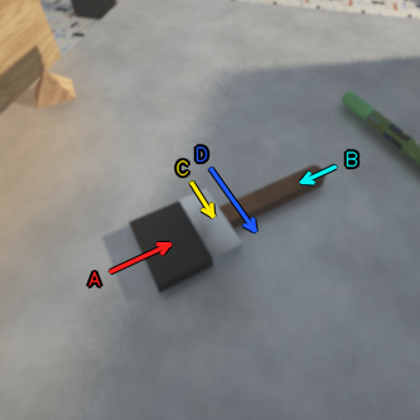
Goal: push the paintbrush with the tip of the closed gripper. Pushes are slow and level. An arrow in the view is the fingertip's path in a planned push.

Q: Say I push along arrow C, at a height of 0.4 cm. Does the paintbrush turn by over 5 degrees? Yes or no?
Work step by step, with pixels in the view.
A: The push goes from (191, 183) to (212, 215).
In the view, it goes mostly down.
The center of mass is at (217, 221).
The push's line passes through the center of mass.
Pushing down, through the center of mass, slides it with almost no turn.
Answer: No
